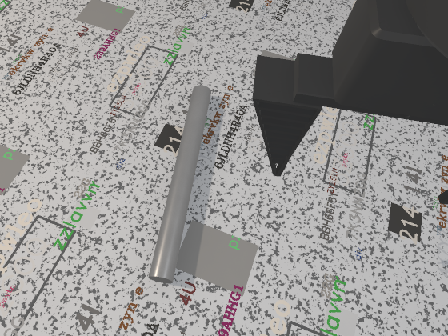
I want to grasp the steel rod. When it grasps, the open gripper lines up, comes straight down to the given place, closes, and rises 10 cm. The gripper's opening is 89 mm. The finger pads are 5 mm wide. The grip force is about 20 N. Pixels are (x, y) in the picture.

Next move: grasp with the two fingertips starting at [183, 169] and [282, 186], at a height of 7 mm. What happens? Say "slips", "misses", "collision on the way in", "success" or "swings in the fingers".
collision on the way in
